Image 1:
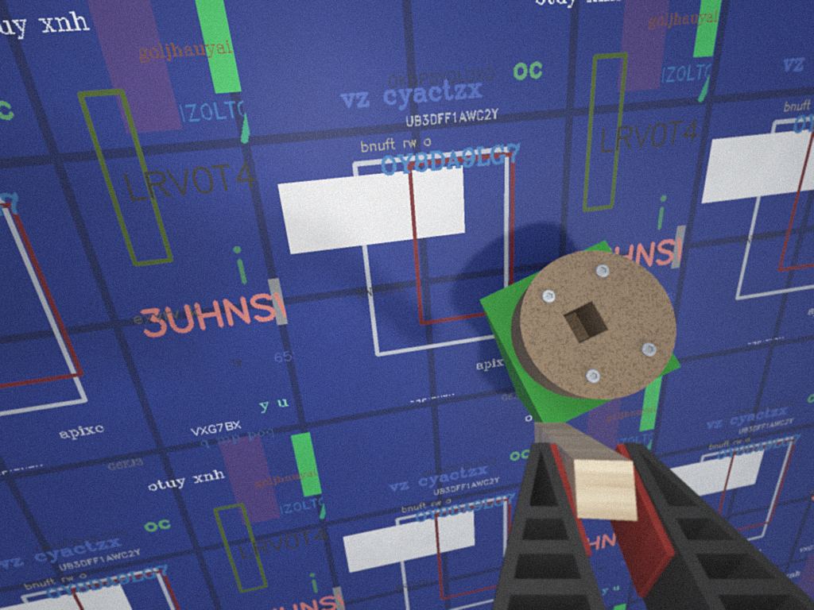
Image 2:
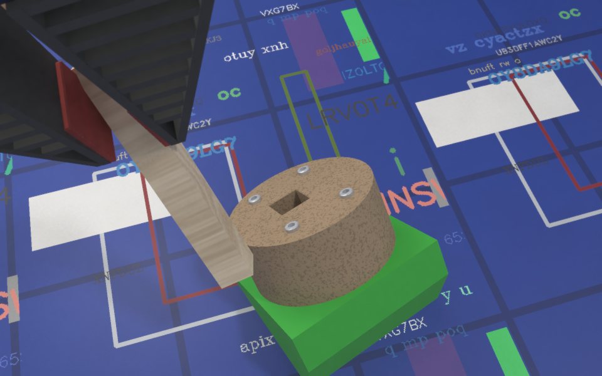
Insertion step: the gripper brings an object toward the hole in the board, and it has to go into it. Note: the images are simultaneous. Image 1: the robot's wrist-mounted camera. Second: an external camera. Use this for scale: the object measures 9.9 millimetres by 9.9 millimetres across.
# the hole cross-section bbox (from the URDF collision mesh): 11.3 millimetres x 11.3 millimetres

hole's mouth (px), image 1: x=585, y=321
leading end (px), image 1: x=550, y=437
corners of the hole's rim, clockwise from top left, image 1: x=563, y=314, x=592, y=300, x=608, y=329, x=579, y=343
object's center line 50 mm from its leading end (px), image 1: x=581, y=467
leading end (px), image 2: x=237, y=271
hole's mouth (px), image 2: x=288, y=201
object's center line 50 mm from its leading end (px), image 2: x=142, y=127
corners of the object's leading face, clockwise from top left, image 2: x=223, y=267, x=253, y=254, x=253, y=275, x=221, y=288
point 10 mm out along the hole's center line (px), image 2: x=277, y=177
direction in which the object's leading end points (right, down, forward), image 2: [0.43, 0.78, 0.45]
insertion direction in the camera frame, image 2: [0.36, 0.83, 0.43]
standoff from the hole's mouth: 4.3 mm
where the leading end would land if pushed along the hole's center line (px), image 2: x=243, y=282
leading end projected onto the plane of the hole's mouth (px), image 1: x=547, y=436
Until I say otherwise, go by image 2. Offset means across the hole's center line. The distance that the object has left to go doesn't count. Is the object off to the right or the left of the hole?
It's off to the left.
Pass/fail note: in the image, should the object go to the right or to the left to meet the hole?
To the right
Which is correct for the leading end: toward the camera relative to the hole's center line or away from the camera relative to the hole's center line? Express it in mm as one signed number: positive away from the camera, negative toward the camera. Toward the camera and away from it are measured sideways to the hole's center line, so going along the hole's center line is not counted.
-35.0
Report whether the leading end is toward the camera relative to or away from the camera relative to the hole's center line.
toward
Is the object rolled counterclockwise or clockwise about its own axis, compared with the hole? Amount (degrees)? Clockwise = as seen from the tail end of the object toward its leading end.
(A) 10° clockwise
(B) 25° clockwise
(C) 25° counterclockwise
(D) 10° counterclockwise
B
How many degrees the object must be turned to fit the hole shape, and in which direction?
25° counterclockwise
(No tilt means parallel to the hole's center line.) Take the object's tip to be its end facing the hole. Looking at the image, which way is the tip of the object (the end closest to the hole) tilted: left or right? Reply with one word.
right
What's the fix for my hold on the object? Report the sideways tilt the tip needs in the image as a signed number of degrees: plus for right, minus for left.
-5°
